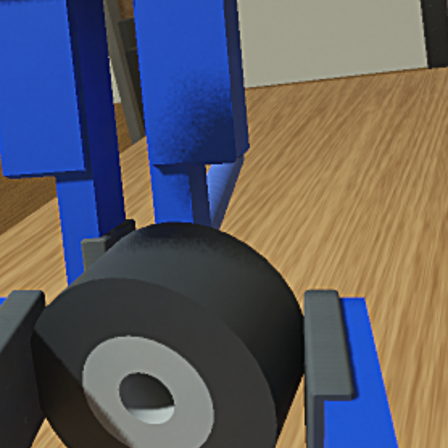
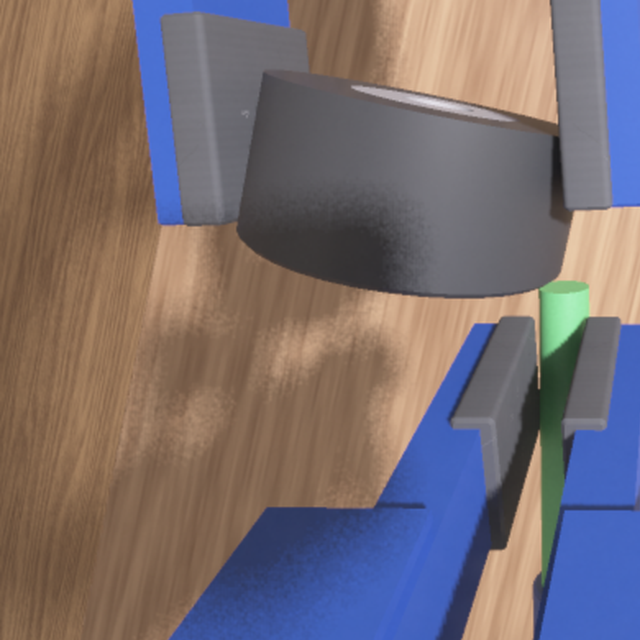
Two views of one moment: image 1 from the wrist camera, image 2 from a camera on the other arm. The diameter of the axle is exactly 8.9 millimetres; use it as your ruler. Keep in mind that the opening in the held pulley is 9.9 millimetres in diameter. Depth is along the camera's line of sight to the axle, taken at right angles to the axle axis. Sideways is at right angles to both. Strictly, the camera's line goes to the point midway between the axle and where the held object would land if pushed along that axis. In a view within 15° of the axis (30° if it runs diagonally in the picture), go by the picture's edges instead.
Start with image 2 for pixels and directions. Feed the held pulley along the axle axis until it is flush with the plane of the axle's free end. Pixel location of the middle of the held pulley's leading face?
(413, 323)
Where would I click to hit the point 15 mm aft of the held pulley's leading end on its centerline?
(430, 146)
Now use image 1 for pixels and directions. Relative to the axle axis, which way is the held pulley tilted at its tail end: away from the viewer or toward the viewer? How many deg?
5.6° away
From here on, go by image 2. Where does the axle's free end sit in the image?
(564, 286)
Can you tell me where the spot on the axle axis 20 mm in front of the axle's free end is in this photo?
(563, 174)
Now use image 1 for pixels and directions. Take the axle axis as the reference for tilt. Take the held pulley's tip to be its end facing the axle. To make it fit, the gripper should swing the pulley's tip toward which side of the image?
Left
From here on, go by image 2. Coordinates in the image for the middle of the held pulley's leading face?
(411, 247)
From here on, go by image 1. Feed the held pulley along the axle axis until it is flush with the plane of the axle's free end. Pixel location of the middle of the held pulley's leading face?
(207, 294)
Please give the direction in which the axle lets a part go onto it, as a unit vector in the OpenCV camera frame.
[0.08, -0.31, 0.95]
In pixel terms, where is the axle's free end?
(135, 384)
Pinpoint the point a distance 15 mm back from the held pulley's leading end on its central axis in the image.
(163, 374)
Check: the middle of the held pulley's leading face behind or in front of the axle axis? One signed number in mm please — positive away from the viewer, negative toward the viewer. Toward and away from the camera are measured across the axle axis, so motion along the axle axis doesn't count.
-27
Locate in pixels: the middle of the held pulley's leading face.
(197, 325)
